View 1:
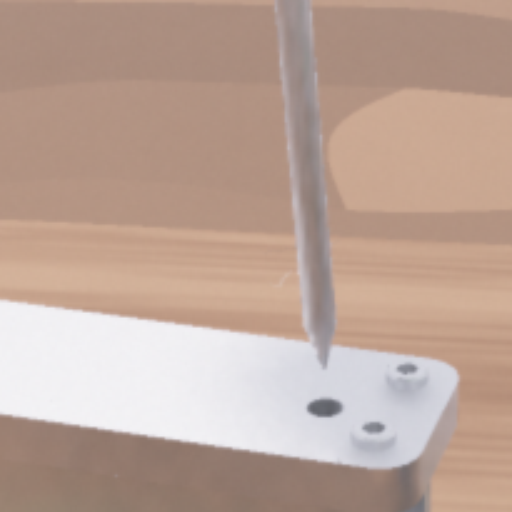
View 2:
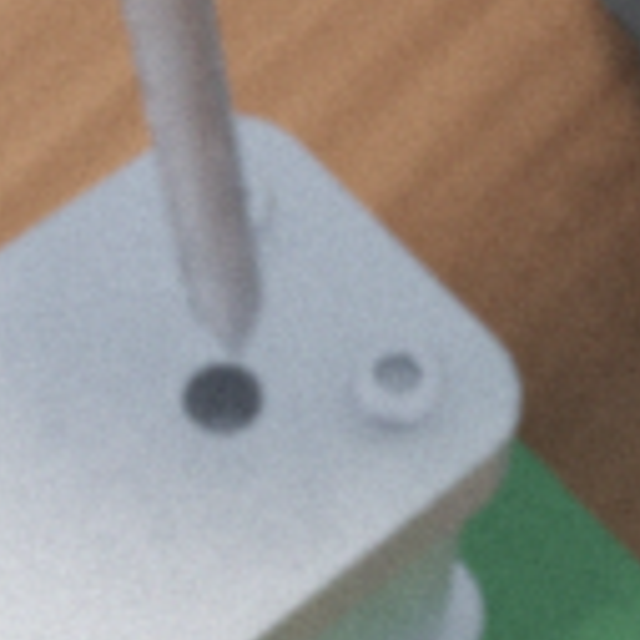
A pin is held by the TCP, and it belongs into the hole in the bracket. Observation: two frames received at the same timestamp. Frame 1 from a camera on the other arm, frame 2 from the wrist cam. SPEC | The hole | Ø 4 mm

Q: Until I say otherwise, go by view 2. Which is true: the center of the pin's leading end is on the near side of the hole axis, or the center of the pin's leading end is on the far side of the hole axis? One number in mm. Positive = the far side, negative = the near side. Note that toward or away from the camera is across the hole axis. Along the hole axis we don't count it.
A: -0.6
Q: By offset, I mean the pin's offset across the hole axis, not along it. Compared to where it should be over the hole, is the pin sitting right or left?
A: right
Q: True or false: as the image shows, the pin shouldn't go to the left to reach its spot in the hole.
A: False
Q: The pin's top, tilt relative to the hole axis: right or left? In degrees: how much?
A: 4° left
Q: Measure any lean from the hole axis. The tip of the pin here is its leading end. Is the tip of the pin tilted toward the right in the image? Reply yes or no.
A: yes
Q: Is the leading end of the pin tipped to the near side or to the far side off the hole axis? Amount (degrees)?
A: 1° to the far side
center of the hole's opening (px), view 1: (325, 407)
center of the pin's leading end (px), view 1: (323, 368)
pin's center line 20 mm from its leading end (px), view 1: (308, 191)
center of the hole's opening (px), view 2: (223, 398)
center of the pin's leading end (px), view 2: (236, 353)
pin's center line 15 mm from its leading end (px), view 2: (204, 186)
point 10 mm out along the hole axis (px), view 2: (218, 294)
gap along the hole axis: 5.4 mm
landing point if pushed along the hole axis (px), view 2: (238, 407)
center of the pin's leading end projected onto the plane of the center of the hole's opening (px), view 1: (324, 412)
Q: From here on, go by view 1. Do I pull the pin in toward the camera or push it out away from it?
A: Push it out away from the camera, 0.9 mm.
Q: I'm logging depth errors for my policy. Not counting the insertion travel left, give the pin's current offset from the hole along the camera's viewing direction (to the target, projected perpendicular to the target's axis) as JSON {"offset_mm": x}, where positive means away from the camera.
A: {"offset_mm": -0.9}
